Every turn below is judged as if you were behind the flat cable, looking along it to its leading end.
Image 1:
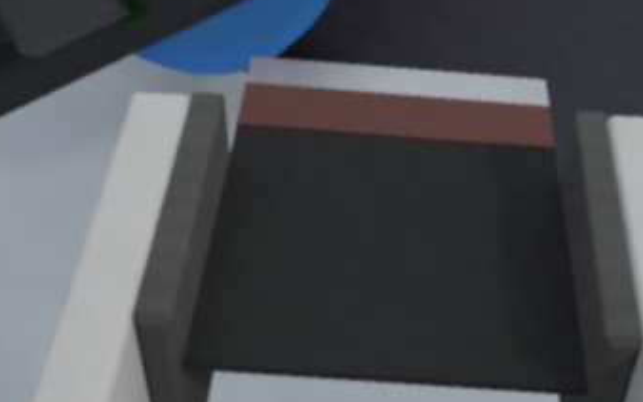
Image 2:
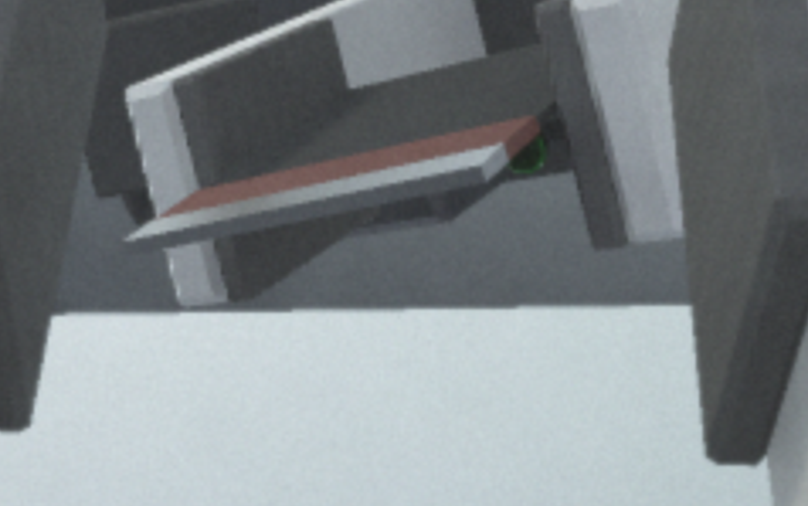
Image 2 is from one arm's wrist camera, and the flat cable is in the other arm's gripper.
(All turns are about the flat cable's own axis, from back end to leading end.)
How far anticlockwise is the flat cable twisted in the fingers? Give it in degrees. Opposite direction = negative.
-2.3
